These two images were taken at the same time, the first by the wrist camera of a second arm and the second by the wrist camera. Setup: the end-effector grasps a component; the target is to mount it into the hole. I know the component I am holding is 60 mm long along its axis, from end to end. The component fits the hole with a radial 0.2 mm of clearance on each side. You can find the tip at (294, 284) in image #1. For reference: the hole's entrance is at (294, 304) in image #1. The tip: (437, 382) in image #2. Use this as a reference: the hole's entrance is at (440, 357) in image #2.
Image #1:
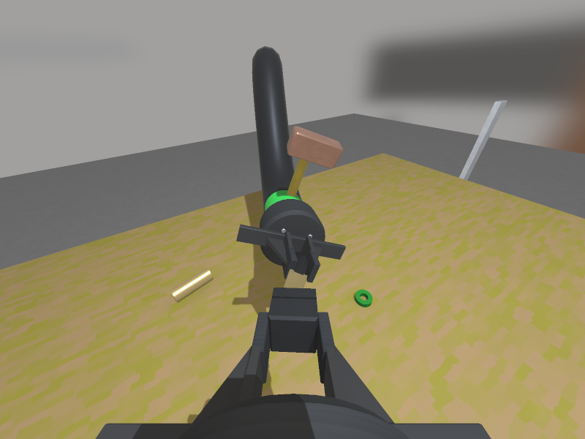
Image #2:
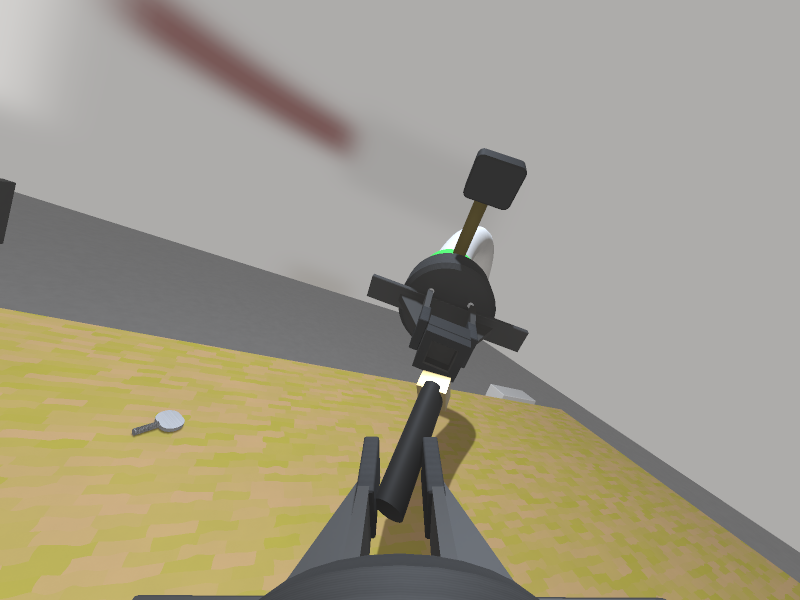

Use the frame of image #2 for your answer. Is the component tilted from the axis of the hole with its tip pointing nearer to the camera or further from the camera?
nearer
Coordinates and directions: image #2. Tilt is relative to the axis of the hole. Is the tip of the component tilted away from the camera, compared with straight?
No
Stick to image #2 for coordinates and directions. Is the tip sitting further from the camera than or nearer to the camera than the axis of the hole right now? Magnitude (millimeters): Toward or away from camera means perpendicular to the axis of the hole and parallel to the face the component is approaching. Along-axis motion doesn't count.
further, 1.8 mm
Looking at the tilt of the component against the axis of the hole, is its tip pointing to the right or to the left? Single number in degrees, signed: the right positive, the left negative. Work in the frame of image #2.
10
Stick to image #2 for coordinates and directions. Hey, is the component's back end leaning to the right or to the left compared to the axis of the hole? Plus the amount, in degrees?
left, 10°
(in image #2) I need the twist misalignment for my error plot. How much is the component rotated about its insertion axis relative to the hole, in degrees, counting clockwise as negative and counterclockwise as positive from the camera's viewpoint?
18°
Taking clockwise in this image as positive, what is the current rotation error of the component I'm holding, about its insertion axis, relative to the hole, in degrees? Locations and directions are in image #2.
-18°
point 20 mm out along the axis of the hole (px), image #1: (295, 284)
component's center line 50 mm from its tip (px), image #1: (300, 267)
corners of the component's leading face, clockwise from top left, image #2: (424, 370), (450, 377), (450, 394), (425, 386)
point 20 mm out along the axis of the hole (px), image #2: (436, 377)
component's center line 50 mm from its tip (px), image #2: (399, 482)
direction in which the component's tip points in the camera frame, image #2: [0.40, -0.56, 0.72]
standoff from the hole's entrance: 21.7 mm
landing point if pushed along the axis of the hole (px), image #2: (440, 359)
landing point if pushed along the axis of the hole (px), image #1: (292, 306)
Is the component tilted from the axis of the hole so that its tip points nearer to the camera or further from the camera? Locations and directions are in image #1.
nearer
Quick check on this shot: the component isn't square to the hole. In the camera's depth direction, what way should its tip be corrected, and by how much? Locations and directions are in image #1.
Away from the camera, 19°
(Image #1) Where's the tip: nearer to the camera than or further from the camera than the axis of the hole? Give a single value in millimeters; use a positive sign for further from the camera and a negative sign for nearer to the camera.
1.7
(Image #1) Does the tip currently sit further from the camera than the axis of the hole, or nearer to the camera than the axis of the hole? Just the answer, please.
further
